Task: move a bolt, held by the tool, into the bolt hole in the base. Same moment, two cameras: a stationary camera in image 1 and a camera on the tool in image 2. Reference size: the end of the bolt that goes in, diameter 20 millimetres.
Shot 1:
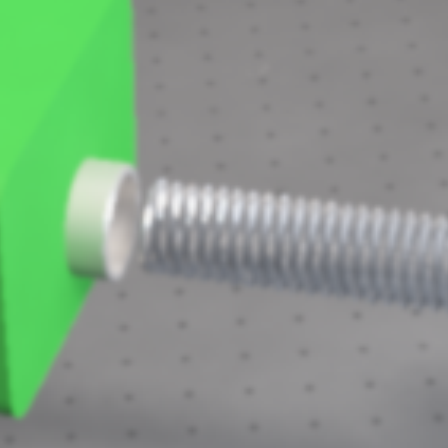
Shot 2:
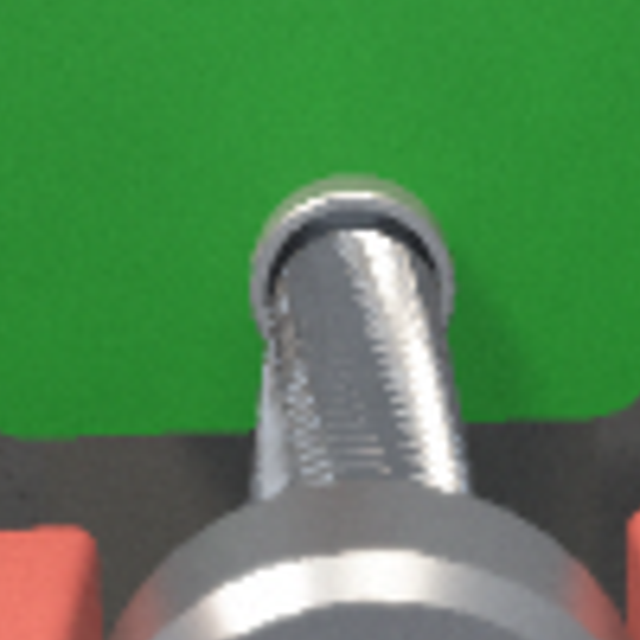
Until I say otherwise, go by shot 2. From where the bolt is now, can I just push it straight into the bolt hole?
Yes. It's lined up and straight, so slide it straight in.
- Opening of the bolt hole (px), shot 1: (123, 223)
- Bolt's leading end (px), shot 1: (151, 226)
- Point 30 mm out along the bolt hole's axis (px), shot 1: (263, 241)
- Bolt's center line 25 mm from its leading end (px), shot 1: (269, 242)
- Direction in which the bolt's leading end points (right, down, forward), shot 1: [-0.94, -0.17, 0.29]
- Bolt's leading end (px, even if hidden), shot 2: (355, 308)
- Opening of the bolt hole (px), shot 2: (353, 292)
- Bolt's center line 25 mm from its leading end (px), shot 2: (357, 382)
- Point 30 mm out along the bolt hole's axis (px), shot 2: (357, 378)
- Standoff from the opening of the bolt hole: 6.1 mm
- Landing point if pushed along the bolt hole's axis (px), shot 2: (354, 292)
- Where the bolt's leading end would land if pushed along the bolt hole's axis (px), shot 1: (123, 223)
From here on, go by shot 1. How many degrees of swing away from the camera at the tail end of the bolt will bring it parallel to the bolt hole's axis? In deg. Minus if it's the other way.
0
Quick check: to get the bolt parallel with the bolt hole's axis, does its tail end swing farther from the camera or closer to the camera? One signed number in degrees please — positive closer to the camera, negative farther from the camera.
0
